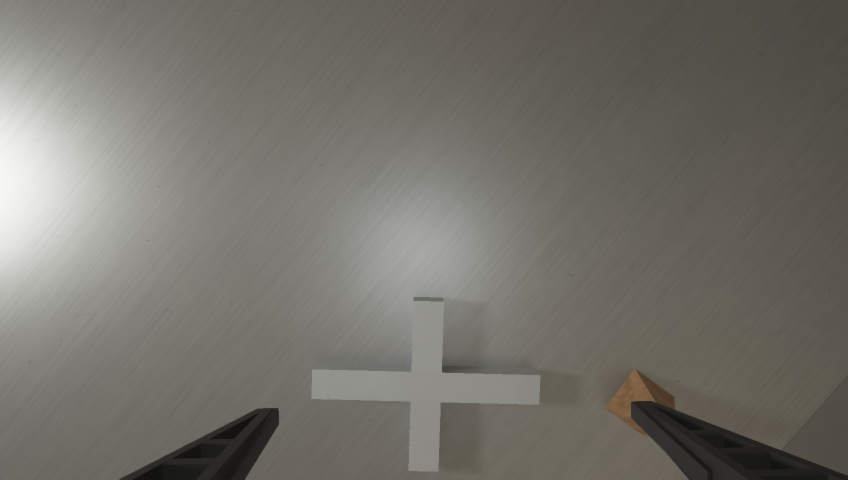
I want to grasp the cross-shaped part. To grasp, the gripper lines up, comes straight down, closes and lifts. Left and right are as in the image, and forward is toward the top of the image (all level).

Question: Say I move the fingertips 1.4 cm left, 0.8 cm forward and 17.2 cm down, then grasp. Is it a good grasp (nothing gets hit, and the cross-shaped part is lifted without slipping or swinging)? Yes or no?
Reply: No

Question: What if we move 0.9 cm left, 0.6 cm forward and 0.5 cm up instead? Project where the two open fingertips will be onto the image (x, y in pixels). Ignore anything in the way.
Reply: [241, 401] and [605, 394]

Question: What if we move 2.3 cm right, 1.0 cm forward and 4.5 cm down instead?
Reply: [375, 339] and [648, 334]
